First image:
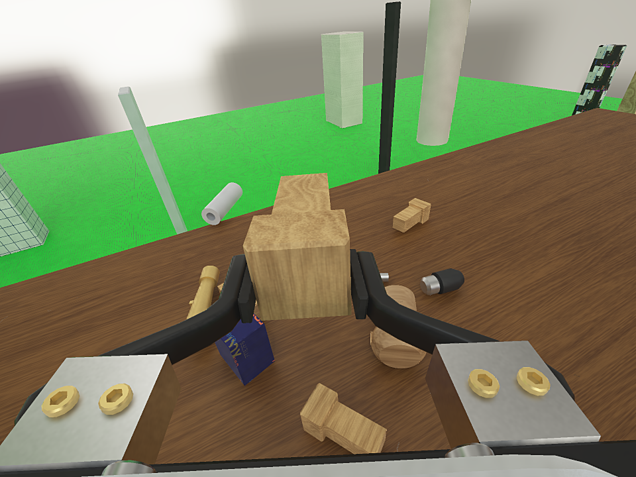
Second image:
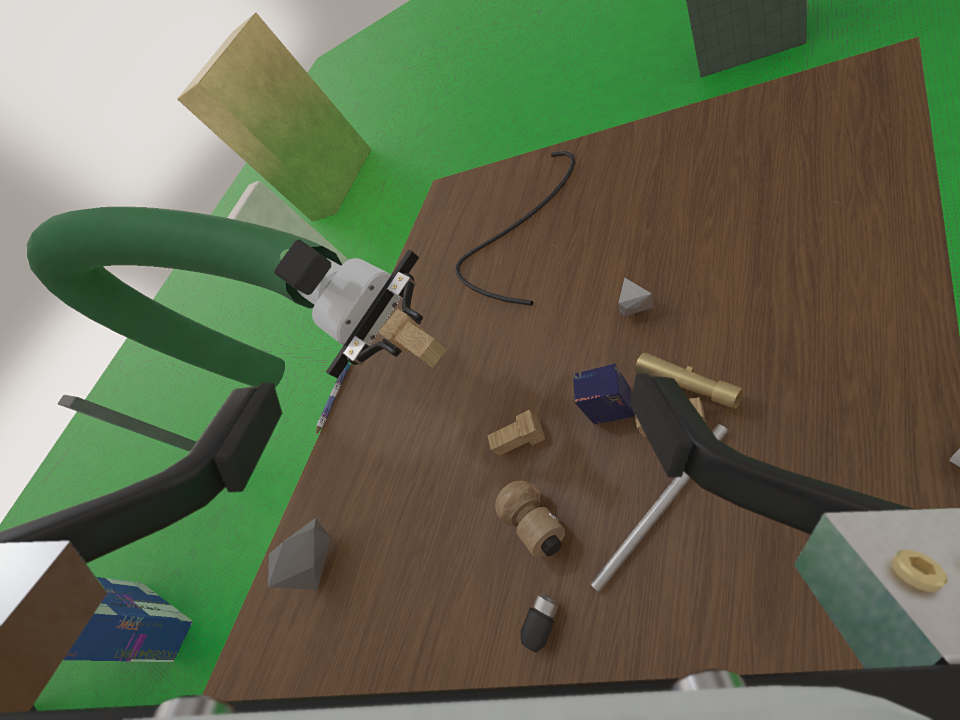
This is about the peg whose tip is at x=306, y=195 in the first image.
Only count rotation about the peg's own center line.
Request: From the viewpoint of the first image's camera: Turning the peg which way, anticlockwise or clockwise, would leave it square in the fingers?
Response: clockwise
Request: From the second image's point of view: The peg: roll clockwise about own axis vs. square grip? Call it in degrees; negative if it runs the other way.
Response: 4.4
